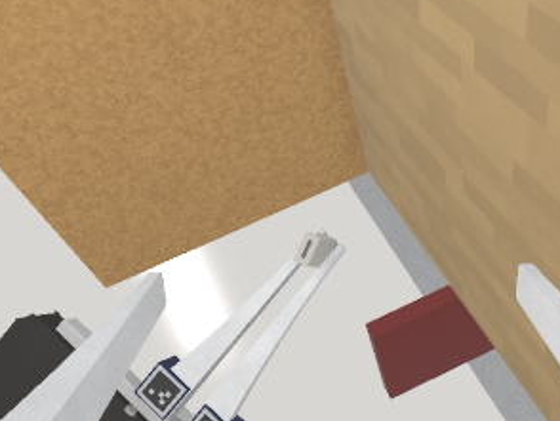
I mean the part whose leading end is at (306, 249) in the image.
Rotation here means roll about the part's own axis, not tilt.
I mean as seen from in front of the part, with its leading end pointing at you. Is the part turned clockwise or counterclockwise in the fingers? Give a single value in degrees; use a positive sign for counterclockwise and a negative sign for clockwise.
15
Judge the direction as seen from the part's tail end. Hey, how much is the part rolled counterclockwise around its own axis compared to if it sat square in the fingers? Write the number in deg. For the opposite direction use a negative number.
-15
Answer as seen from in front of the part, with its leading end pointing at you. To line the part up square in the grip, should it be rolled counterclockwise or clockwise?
clockwise
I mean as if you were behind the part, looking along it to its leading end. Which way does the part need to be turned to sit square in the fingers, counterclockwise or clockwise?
counterclockwise
